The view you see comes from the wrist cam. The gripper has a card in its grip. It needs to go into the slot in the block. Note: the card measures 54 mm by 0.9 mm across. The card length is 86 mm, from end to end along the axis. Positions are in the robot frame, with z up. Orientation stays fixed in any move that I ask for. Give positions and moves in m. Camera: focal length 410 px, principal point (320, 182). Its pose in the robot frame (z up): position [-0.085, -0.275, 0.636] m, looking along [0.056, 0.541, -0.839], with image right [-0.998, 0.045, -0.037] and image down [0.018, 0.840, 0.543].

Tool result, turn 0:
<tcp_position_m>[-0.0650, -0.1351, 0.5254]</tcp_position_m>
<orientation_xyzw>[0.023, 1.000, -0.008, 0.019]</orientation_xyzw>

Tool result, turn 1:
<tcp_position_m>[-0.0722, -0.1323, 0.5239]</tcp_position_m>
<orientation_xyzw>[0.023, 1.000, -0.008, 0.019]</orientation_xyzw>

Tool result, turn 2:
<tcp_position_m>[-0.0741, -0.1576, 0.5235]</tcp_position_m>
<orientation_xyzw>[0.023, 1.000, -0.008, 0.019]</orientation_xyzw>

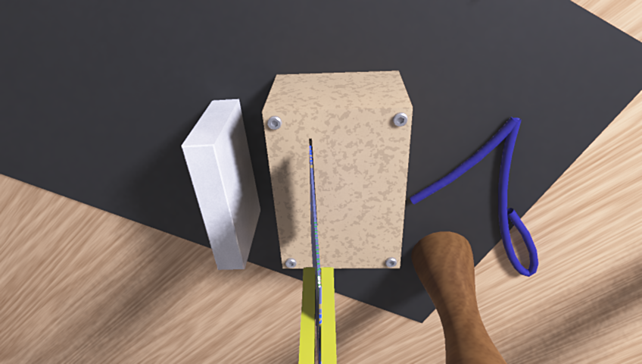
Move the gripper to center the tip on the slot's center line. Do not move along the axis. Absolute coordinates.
[-0.0749, -0.1566, 0.5235]
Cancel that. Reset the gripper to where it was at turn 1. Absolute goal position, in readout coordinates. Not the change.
[-0.0722, -0.1323, 0.5239]
